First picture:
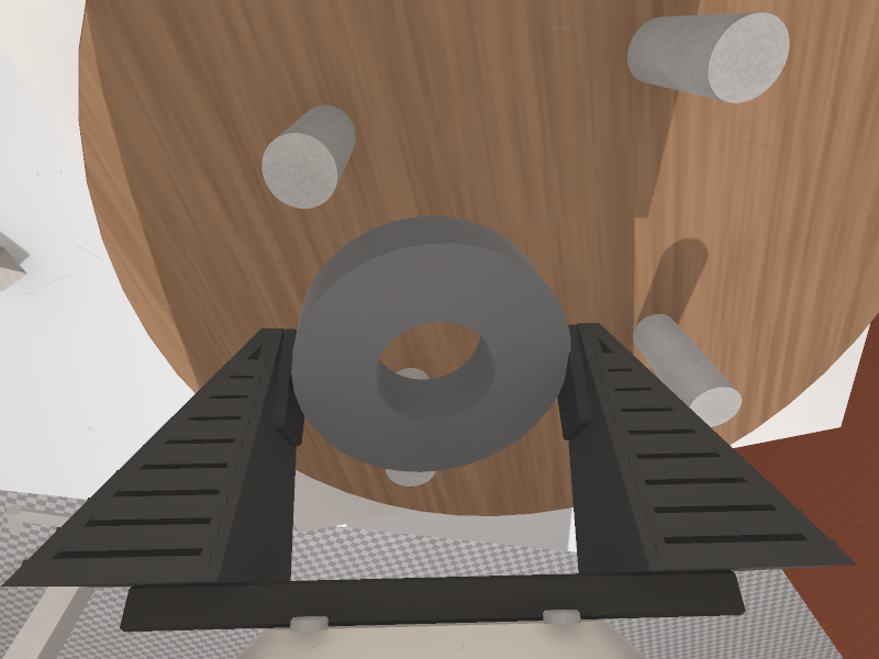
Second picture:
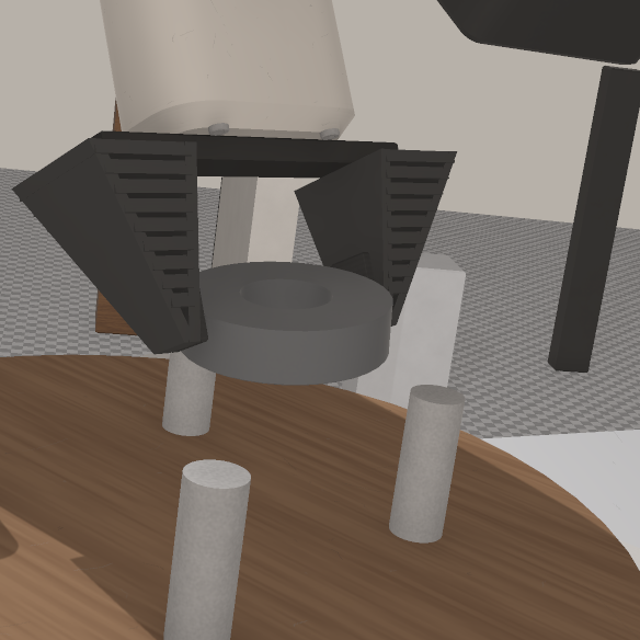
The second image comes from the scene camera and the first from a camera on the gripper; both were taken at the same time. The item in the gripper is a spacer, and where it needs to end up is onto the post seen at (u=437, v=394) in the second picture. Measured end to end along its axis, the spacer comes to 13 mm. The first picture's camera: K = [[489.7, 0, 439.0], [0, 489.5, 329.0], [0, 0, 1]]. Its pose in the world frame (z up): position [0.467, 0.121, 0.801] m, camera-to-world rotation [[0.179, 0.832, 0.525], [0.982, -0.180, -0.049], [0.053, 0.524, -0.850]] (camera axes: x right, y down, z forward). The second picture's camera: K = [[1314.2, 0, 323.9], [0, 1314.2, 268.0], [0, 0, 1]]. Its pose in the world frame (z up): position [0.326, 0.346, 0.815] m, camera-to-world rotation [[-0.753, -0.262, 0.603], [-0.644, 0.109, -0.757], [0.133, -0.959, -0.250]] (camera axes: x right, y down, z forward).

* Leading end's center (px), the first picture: (427, 336)
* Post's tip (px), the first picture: (300, 172)
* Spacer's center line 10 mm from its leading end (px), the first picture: (433, 364)
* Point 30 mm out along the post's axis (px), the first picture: (254, 233)
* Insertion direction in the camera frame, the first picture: [-0.05, -0.52, 0.85]
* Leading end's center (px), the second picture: (283, 344)
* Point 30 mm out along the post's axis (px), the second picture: (458, 272)
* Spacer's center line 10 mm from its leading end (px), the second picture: (285, 305)
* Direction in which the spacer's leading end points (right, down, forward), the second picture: [-0.06, 0.95, 0.30]
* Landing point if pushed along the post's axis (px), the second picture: (281, 359)
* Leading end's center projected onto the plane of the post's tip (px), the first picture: (426, 326)
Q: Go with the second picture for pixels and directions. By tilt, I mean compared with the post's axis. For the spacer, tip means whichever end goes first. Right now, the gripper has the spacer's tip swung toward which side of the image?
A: Right
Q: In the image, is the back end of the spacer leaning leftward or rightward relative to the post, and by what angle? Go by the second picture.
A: Leftward, 4°
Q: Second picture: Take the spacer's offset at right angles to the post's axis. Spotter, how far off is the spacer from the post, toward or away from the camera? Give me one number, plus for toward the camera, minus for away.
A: -8.6 mm
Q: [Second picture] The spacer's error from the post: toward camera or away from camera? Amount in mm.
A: Away from camera, 8.6 mm.
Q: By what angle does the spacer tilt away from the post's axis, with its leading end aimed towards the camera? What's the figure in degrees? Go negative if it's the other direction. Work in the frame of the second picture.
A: -3
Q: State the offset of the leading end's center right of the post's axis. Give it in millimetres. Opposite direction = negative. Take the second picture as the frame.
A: -38.1
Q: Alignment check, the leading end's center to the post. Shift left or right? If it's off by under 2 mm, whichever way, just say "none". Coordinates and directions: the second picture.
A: Right
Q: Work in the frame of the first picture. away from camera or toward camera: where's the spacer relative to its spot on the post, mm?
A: away from camera, 26.6 mm
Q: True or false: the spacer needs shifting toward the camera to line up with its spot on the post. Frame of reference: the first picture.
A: True
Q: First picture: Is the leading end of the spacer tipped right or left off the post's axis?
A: Left
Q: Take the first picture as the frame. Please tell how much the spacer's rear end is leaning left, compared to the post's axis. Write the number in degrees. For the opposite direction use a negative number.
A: -5
